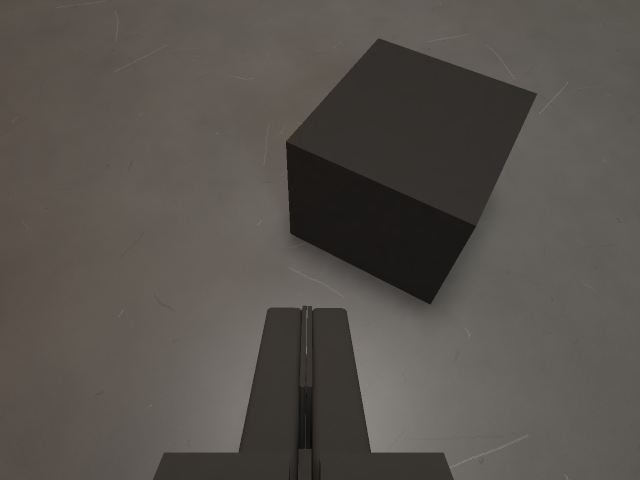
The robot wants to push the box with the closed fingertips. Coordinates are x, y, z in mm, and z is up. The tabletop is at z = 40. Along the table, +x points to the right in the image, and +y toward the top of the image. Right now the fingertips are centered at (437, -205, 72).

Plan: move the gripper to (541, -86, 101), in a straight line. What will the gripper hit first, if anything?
The box

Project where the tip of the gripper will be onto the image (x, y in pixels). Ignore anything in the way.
(553, 47)
